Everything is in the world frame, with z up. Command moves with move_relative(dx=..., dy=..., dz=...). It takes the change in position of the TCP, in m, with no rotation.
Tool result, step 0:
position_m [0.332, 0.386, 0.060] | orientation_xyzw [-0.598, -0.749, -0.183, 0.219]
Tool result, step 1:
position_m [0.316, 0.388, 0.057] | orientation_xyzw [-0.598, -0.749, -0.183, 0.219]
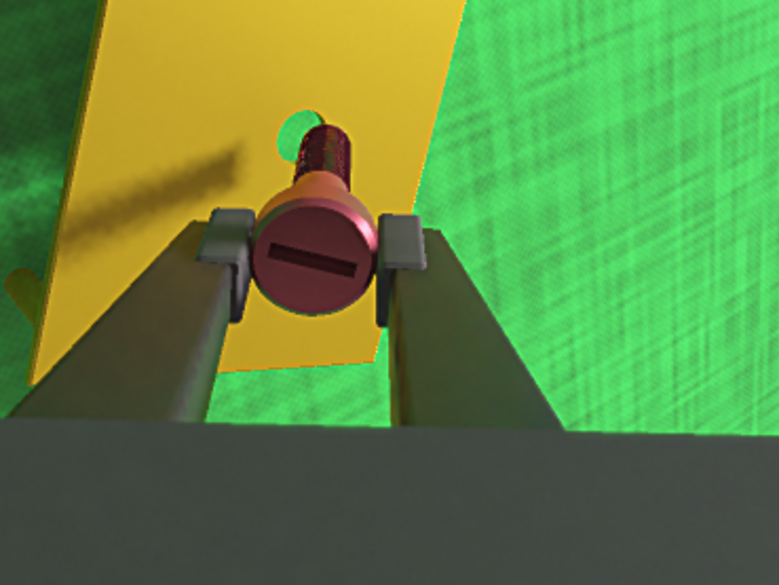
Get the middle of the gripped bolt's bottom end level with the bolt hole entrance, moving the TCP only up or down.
move_relative(dx=0.000, dy=0.000, dz=-0.007)
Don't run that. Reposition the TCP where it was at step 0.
move_relative(dx=0.016, dy=-0.002, dz=0.003)
